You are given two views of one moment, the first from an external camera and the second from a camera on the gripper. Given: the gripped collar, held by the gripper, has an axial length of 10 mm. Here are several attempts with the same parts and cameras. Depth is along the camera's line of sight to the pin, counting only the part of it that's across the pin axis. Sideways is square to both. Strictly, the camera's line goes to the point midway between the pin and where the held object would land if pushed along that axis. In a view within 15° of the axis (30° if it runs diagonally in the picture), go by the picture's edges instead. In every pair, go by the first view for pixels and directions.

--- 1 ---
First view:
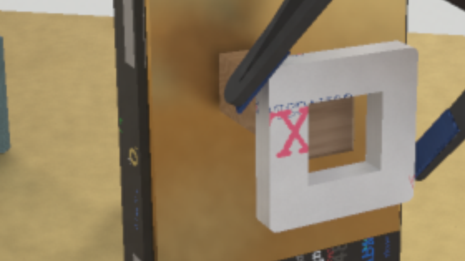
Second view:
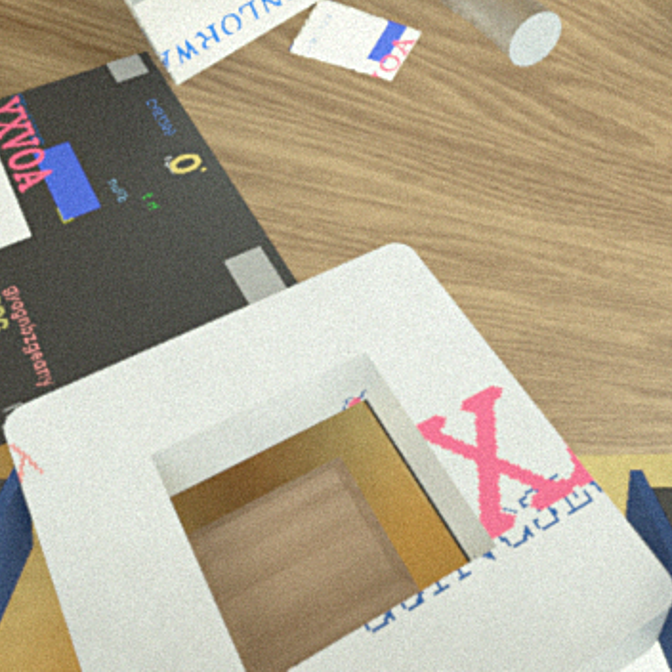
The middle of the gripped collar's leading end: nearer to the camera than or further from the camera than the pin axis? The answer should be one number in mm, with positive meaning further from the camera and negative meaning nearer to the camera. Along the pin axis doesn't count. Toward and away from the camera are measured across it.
-2
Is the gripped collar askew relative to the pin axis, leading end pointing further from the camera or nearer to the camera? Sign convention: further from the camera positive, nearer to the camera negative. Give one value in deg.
0
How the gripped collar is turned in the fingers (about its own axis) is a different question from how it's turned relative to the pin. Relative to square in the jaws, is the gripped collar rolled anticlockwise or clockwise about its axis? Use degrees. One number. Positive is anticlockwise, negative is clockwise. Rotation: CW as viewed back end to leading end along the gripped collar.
29
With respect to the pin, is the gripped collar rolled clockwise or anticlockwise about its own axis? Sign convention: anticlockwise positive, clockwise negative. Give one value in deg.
0
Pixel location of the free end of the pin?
(328, 126)
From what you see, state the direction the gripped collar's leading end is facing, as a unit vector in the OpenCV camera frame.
[-0.56, -0.24, 0.80]
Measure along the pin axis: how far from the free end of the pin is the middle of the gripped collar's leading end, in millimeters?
5 mm

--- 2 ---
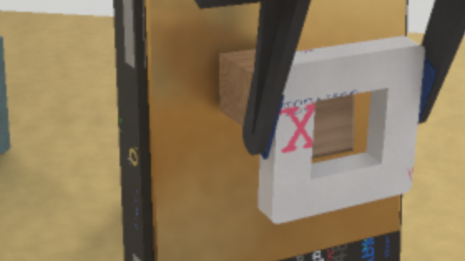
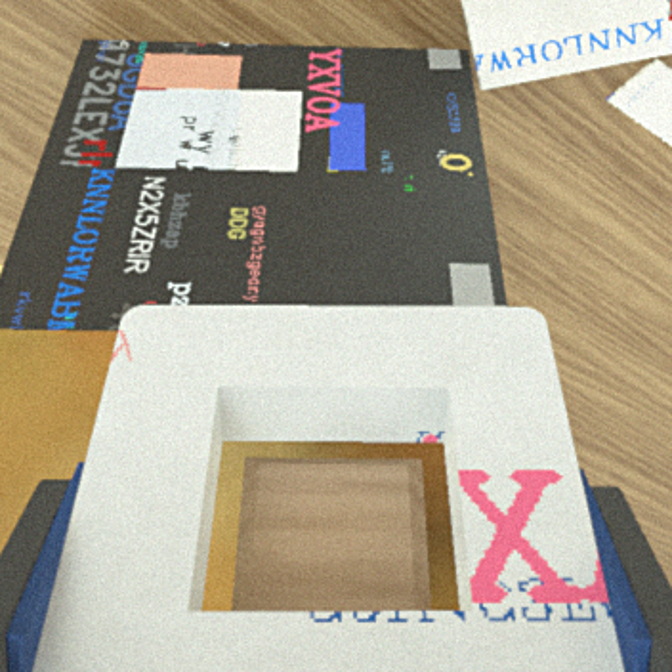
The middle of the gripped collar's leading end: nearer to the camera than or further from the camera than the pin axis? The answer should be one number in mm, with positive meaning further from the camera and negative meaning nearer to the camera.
-1
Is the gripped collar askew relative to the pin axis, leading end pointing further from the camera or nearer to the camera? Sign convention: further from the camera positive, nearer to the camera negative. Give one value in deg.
-4
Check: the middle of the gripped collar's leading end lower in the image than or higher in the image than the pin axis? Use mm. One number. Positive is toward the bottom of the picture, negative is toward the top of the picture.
-2
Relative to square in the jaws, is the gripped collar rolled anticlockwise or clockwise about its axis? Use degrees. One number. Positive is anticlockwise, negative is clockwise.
0
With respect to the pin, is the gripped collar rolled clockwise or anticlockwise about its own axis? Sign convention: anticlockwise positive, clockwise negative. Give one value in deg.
0
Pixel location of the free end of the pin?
(328, 126)
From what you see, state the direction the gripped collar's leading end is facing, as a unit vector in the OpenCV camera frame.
[-0.57, -0.33, 0.75]
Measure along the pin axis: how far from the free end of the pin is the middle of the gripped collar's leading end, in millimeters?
3 mm

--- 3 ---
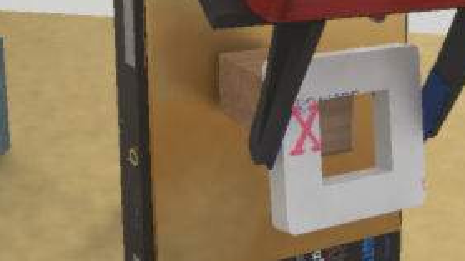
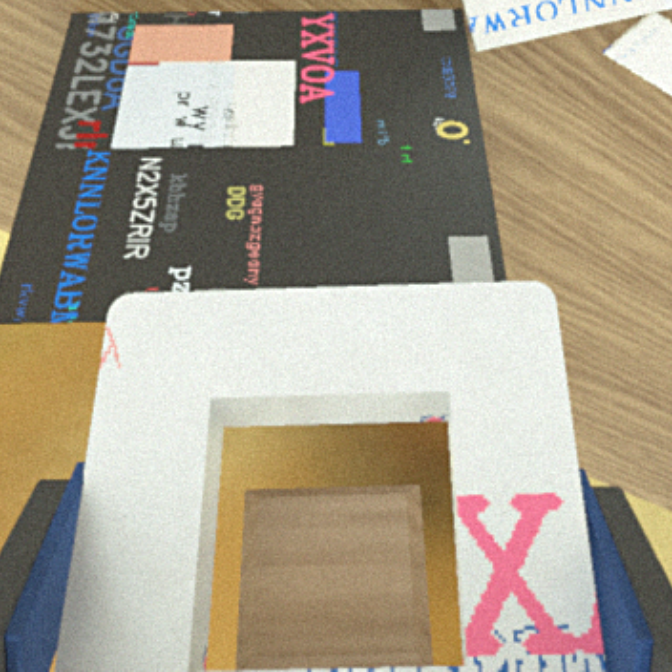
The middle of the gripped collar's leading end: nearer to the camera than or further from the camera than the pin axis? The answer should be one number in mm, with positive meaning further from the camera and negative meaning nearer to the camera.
0
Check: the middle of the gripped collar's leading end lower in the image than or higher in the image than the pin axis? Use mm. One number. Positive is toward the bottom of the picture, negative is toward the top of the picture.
0
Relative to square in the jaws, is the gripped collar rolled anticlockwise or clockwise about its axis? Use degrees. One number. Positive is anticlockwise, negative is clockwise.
1
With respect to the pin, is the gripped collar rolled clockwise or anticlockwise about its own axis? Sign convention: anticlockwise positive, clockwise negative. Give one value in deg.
-1
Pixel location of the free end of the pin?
(328, 126)
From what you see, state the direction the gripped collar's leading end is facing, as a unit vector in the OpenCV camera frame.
[-0.61, -0.06, 0.79]
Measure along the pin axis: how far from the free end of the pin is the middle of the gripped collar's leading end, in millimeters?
7 mm

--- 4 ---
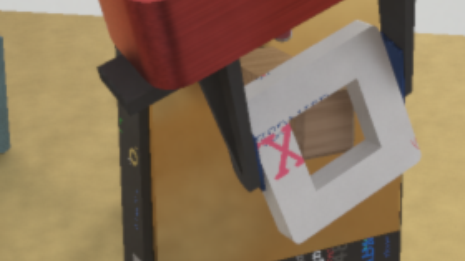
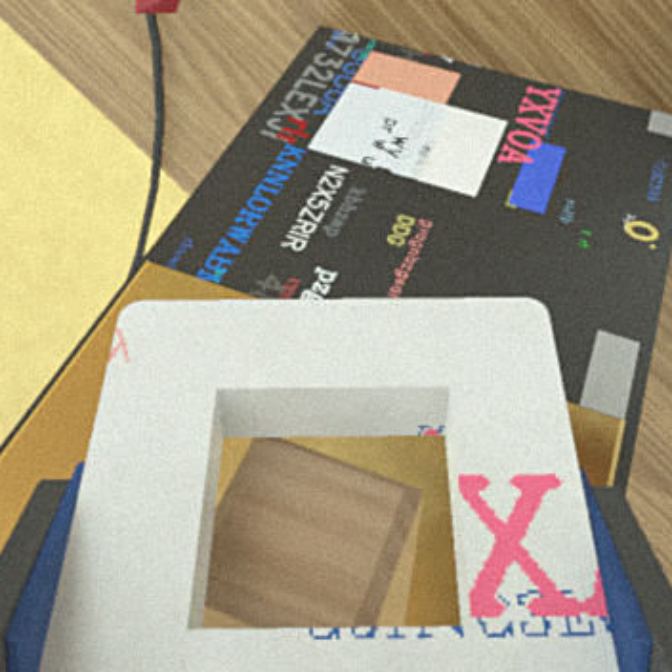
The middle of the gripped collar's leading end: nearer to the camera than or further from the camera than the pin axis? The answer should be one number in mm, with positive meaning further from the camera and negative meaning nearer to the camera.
-4
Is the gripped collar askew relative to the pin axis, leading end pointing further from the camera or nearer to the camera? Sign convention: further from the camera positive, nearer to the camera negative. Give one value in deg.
-1
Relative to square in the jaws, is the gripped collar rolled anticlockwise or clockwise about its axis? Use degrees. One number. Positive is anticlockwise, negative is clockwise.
0
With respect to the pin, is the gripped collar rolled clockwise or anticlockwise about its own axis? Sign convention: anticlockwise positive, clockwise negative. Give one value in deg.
21
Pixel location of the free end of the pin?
(328, 126)
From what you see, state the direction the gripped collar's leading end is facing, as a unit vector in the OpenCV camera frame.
[-0.59, -0.21, 0.78]
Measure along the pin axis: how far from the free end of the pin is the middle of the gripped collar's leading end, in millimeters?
2 mm

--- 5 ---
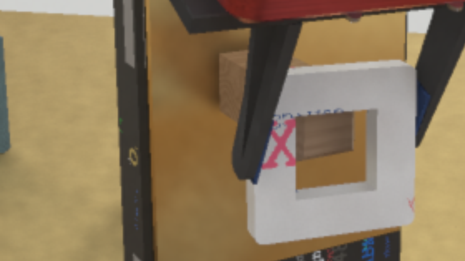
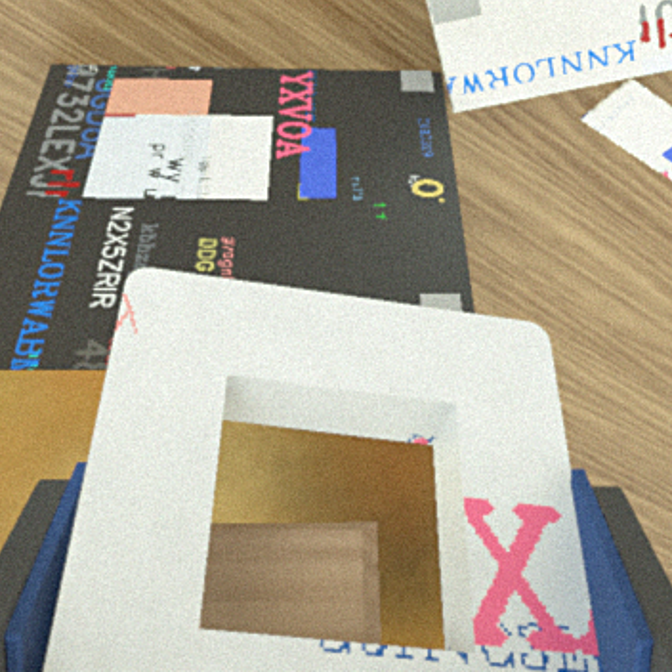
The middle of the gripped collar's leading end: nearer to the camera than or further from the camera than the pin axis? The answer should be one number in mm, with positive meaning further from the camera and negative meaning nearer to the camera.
-1
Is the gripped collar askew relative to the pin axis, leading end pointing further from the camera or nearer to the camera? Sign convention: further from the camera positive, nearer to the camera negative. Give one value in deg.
11
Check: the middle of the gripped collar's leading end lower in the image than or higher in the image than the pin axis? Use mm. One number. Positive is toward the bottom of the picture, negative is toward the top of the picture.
6
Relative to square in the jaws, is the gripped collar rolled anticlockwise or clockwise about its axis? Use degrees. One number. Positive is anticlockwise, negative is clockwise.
0
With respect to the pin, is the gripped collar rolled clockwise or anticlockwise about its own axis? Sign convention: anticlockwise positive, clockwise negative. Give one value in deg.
-1
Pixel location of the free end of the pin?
(328, 126)
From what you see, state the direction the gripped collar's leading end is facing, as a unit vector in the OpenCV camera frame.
[-0.39, -0.19, 0.90]
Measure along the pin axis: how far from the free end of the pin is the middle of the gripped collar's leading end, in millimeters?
7 mm

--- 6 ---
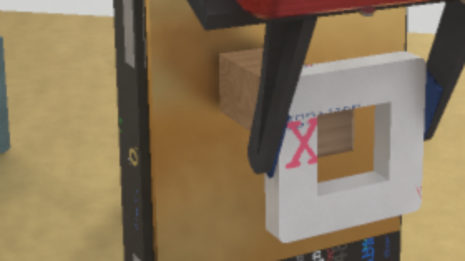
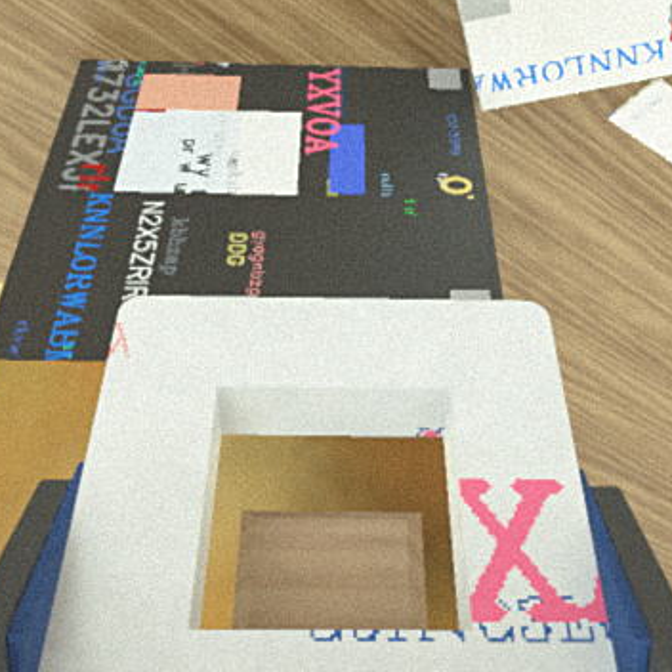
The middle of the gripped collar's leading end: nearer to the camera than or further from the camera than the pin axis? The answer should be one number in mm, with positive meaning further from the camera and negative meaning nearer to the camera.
1
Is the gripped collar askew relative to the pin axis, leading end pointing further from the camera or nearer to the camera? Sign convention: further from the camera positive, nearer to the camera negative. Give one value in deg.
0
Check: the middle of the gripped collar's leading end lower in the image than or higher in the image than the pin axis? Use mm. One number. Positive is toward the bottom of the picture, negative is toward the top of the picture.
2
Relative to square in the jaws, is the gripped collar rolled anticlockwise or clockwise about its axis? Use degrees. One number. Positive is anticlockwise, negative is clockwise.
0
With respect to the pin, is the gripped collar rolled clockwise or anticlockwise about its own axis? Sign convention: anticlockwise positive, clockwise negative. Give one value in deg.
0
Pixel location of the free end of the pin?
(328, 126)
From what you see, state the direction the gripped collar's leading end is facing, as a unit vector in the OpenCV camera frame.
[-0.56, -0.24, 0.79]
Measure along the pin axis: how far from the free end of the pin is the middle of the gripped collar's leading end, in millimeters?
7 mm
